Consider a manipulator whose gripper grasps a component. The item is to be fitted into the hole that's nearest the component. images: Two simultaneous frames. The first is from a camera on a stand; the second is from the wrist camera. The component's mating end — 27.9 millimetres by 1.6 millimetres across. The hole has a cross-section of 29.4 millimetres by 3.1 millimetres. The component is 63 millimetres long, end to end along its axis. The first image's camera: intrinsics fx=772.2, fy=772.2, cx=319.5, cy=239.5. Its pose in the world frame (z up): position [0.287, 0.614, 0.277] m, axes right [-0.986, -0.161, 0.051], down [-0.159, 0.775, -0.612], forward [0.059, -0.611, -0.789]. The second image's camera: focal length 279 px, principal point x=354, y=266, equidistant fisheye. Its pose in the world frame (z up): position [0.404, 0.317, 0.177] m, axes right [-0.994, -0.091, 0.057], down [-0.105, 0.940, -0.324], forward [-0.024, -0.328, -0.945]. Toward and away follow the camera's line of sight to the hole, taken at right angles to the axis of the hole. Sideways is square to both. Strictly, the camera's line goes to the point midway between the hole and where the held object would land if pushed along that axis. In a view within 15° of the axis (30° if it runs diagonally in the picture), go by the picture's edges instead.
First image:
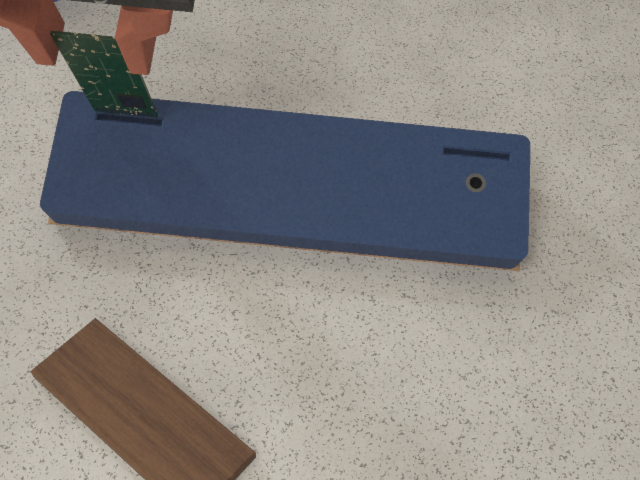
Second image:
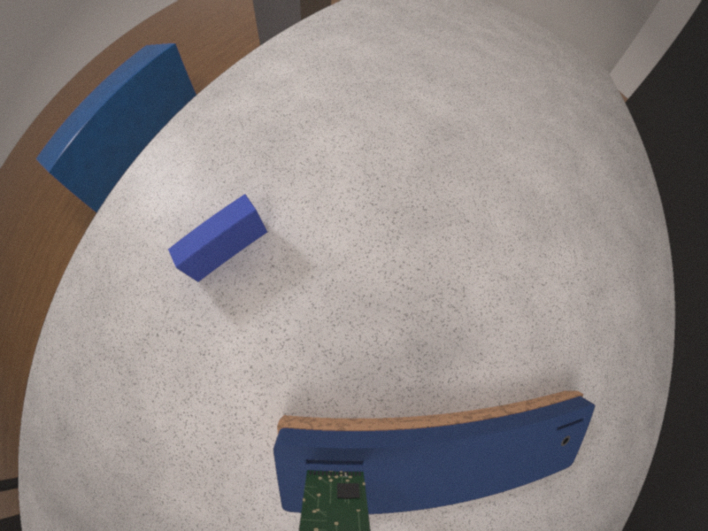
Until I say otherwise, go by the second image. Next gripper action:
It's lined up and straight, so slide it straight in.
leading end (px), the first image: x=126, y=112
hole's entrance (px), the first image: x=129, y=119
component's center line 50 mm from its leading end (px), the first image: x=97, y=53
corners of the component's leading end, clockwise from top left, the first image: x=95, y=108, x=158, y=114, x=157, y=117, x=94, y=111
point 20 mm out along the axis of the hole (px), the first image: x=118, y=98
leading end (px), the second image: x=335, y=471
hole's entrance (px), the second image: x=335, y=463
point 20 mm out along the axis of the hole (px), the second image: x=334, y=490
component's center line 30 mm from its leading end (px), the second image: x=334, y=516
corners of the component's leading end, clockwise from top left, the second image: x=307, y=469, x=363, y=470, x=363, y=472, x=307, y=471
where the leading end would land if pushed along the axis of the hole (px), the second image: x=335, y=463
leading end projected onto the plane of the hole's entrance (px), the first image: x=129, y=119
